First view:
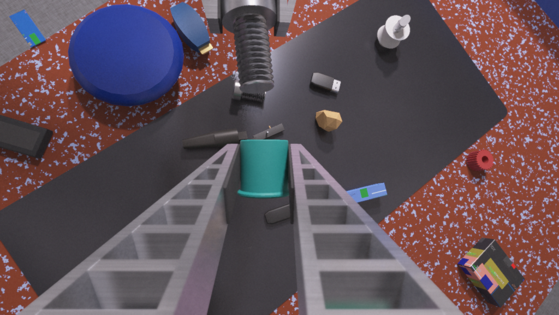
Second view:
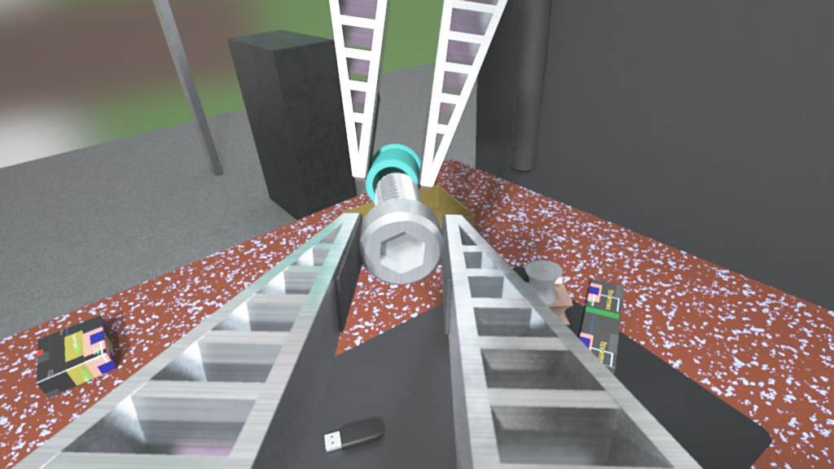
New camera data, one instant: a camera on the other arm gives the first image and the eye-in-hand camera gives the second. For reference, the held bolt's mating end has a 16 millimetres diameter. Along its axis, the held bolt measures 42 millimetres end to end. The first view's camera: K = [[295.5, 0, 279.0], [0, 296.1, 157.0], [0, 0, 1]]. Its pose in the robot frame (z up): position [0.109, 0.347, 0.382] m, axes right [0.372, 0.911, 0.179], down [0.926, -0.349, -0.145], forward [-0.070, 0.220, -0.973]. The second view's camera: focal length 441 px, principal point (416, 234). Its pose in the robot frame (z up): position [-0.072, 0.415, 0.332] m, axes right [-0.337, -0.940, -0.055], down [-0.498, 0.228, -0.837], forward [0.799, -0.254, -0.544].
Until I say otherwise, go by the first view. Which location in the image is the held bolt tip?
(257, 88)
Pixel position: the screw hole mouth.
(264, 140)
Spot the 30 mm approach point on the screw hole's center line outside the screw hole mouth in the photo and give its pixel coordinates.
(264, 74)
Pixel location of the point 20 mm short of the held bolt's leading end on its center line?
(252, 45)
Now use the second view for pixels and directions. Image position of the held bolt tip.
(396, 191)
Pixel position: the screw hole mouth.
(392, 185)
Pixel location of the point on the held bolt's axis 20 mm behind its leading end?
(399, 217)
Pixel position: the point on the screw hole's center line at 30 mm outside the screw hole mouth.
(385, 210)
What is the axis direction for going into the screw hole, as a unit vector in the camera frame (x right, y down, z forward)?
[0.02, -0.40, 0.92]
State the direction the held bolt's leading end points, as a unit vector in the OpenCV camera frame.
[-0.08, -0.51, 0.86]
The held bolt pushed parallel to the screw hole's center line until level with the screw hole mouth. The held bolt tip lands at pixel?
(400, 175)
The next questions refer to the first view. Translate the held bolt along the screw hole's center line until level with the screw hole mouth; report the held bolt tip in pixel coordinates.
(257, 140)
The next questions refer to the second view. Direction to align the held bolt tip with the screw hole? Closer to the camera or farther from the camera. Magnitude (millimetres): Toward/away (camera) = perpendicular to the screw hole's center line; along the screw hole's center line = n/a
5.4 mm farther
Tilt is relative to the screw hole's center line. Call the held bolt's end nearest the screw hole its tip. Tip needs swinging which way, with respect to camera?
Away from the camera.
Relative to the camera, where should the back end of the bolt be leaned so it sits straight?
Toward the camera
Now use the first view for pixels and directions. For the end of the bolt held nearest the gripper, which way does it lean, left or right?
left
